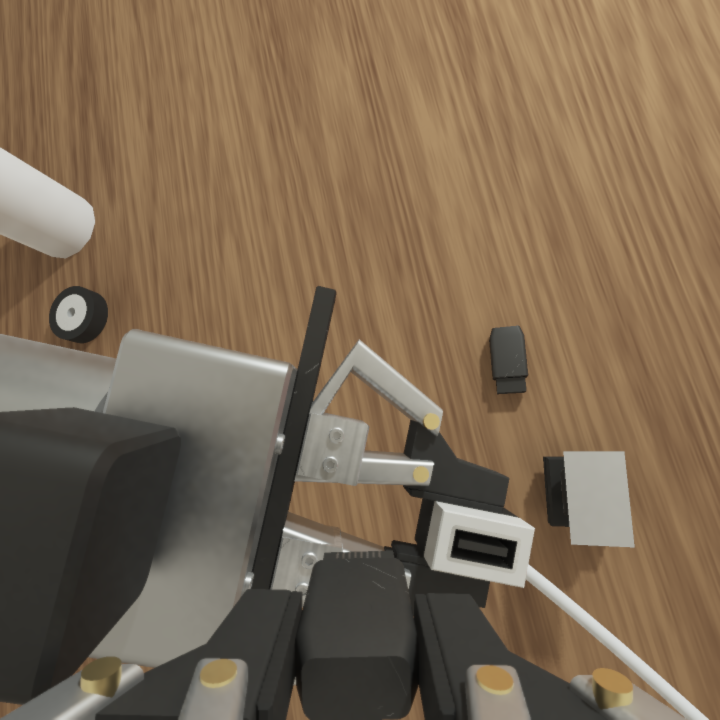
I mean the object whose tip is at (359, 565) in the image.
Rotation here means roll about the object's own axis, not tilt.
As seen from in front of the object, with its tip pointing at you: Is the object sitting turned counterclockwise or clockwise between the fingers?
clockwise

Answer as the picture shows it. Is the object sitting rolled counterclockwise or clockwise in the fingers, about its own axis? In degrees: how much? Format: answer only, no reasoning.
counterclockwise, 3°

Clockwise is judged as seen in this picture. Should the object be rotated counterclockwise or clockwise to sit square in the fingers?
clockwise
